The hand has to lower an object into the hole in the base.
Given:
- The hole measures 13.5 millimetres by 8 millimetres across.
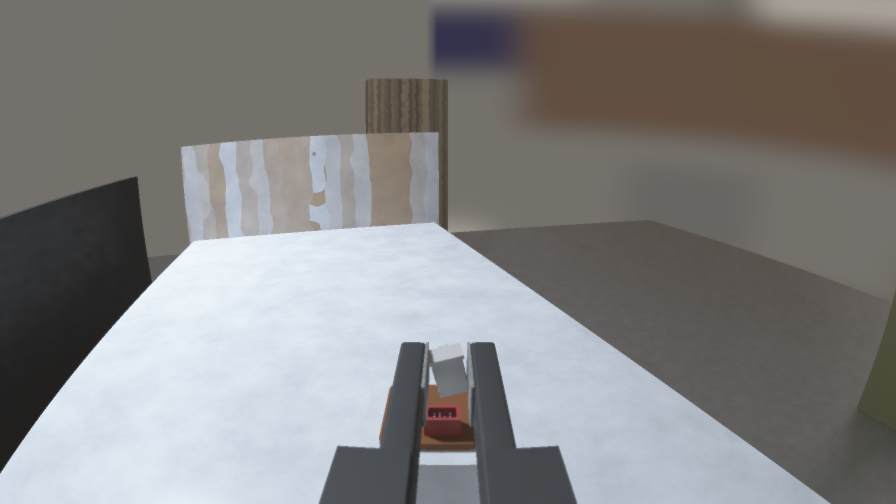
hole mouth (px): [442, 412]
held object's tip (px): [453, 388]
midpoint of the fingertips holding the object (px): [447, 359]
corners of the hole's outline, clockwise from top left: [428, 407], [456, 407], [456, 417], [427, 417]
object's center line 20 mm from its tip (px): [445, 356]
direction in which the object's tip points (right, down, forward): [0.18, 0.85, 0.49]
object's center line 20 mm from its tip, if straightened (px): [453, 348]
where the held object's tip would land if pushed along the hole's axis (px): [453, 425]
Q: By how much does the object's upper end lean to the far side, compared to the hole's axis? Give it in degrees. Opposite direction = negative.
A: -15
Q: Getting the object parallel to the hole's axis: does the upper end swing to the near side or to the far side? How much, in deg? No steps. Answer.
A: far side, 15°
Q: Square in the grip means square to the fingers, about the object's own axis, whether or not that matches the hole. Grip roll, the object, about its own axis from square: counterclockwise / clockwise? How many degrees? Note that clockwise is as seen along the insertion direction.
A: counterclockwise, 10°
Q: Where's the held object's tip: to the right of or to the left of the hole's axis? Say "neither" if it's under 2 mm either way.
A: right
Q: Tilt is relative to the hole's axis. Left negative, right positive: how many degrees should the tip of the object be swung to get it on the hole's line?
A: -10°
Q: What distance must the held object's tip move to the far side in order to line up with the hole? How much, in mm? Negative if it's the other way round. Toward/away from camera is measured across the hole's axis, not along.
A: 10.0
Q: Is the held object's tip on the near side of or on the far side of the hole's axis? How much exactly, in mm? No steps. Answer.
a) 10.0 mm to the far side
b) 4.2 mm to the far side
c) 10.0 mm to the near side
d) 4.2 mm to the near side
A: c
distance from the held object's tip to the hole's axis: 11.3 mm
